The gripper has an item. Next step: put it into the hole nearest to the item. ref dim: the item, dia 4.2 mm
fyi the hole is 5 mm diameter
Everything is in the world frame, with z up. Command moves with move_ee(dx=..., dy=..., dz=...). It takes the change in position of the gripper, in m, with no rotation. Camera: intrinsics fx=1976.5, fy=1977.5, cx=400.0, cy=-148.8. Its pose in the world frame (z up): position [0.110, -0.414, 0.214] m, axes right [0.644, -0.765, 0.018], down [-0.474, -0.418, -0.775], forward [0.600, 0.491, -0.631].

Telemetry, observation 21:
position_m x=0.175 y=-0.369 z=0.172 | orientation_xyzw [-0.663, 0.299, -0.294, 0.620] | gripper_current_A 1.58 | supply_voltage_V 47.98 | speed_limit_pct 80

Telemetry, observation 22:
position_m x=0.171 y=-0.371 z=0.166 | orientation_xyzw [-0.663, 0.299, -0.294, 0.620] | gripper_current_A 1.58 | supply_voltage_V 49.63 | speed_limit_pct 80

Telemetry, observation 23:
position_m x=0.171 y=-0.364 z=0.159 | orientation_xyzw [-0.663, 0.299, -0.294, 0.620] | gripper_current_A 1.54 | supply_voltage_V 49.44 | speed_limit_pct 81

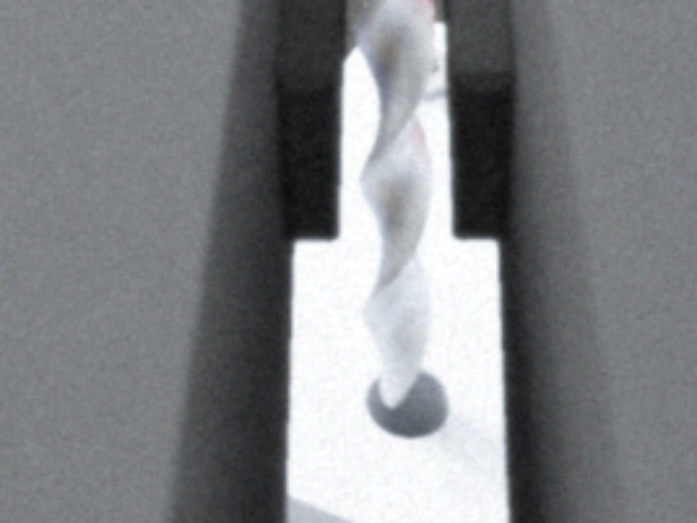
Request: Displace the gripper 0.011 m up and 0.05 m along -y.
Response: move_ee(dx=0.000, dy=-0.050, dz=0.011)

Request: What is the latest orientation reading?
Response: [-0.663, 0.299, -0.294, 0.620]

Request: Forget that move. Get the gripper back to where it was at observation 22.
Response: move_ee(dx=0.000, dy=-0.007, dz=0.007)

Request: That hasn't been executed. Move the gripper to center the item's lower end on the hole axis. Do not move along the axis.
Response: move_ee(dx=0.000, dy=-0.001, dz=0.000)
